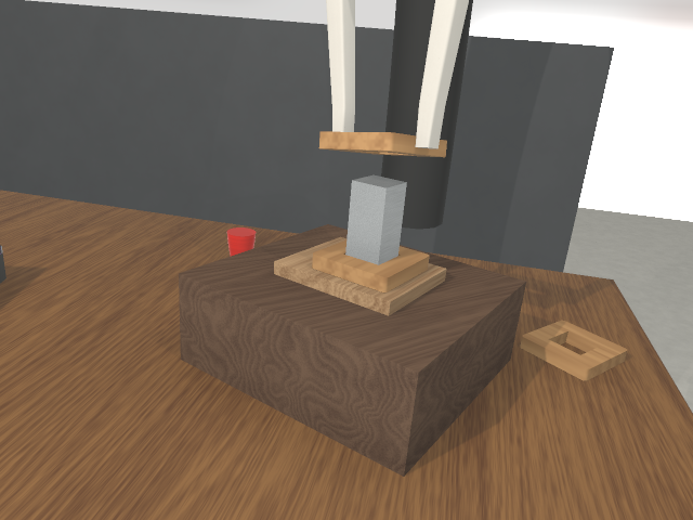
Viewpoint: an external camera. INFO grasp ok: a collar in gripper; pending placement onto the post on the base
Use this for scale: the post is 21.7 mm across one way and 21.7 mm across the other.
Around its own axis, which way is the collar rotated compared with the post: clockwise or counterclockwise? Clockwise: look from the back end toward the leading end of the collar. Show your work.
Across its leading end, its midline runs from (348, 151) to (420, 154)
Matched to the post, that would run from (344, 151) to (424, 155)
So it's rolled about 9° clockwise
Answer: clockwise

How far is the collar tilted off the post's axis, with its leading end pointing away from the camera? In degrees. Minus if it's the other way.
-12

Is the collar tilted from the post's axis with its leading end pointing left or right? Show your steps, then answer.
Leading end at (382, 153)
10 mm back along its center line: (384, 133)
If it were straight, that would be at (384, 134)
The difference has a component of 0.5 px left
At about 1.9 px/mm, that's 0.5 / 1.9 = 0.3 mm
Its back end leans asin(0.3 / 10) = 2° that way, so its leading end points right
Answer: right

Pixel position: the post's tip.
(379, 181)

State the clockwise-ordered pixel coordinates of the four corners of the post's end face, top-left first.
(351, 180), (373, 174), (406, 182), (386, 188)

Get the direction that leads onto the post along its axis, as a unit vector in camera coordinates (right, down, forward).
[-0.08, 0.93, 0.35]

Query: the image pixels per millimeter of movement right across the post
1.9

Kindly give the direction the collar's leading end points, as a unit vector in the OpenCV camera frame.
[-0.07, 0.99, 0.16]

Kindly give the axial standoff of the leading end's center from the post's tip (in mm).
15.2

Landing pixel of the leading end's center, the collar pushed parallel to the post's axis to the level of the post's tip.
(379, 181)
